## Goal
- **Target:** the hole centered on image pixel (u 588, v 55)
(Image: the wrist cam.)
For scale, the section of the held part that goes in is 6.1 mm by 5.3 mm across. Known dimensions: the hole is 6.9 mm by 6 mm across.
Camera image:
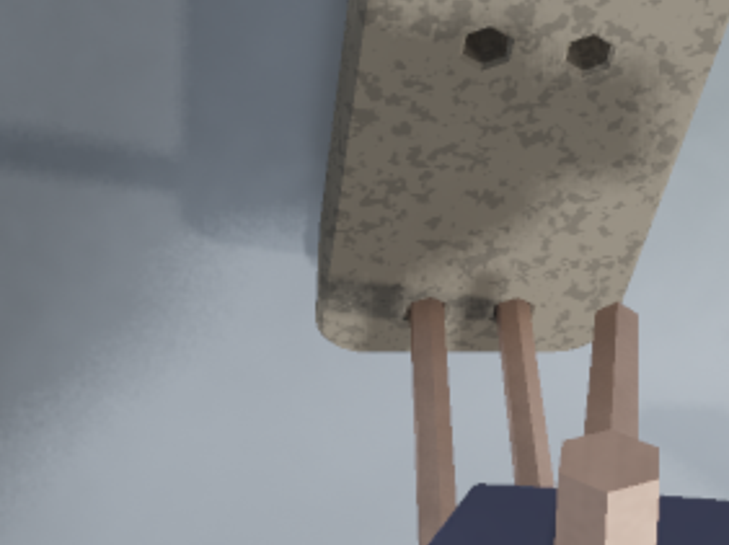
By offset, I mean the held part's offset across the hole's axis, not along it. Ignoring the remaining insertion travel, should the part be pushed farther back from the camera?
No.
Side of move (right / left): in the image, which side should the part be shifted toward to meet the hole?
Right
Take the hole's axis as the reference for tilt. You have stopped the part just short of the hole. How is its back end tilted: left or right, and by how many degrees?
Left, 6°
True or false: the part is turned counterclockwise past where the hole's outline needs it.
True
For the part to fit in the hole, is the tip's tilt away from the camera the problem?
Yes
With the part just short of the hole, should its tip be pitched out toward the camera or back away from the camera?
Out toward the camera
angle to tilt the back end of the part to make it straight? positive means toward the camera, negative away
-32°
